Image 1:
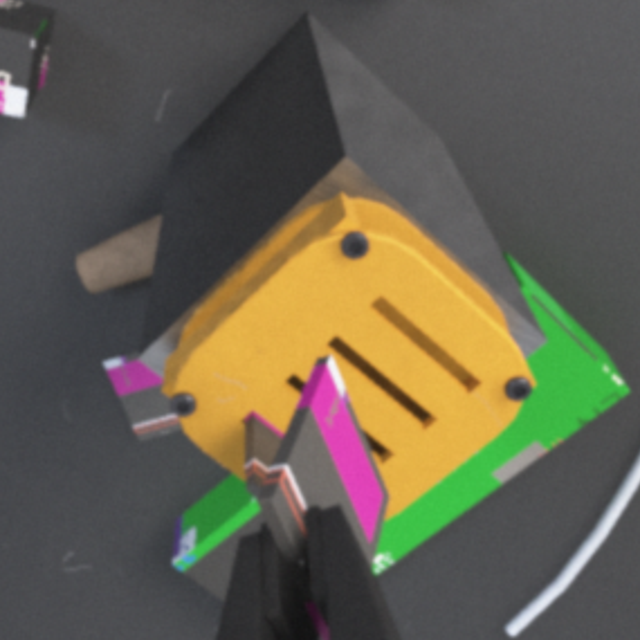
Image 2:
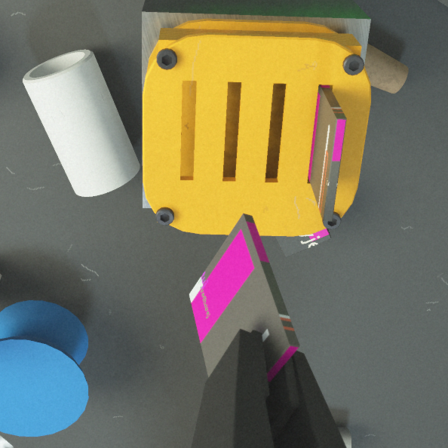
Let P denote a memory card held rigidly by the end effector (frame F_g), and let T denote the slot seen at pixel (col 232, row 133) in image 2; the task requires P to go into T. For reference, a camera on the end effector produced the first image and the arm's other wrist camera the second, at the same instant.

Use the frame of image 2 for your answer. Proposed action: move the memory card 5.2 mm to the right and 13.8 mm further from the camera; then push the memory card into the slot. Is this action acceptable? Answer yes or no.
No. That move goes the wrong way. Swing the memory card's rear end 9 degrees to the left and 14 degrees nearer to the camera, pivoting on its leading end. Twist it 24 degrees anticlockwise, as seen from its rear end. Move the memory card 5.2 mm to the right and 13.8 mm nearer to the camera. Then slide it straight in.
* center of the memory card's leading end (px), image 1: (354, 428)
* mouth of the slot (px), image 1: (381, 383)
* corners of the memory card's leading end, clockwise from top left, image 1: (317, 357), (331, 353), (390, 495), (376, 497)
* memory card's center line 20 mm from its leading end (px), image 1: (325, 518)
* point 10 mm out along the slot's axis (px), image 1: (389, 417)
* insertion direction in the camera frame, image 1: [0.01, -0.46, 0.89]
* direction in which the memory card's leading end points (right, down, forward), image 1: [0.28, -0.44, 0.85]
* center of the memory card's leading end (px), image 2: (219, 255)
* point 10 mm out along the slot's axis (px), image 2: (234, 151)
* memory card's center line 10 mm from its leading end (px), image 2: (229, 292)
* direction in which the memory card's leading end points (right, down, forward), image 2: [-0.19, -0.63, 0.76]
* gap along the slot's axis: 30.2 mm
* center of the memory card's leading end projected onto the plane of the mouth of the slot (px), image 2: (215, 187)
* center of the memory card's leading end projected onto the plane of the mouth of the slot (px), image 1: (336, 322)

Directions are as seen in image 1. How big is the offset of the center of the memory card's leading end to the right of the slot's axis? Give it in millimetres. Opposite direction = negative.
-5.4

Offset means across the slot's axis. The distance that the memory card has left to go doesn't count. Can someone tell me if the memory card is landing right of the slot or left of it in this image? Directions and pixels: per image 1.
It's landing left of it.

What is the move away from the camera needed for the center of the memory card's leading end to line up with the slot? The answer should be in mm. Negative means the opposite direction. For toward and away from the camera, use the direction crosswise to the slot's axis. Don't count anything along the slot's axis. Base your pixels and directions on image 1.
+13.7

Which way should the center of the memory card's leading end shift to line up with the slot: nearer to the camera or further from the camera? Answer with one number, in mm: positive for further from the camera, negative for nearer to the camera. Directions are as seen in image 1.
+13.7
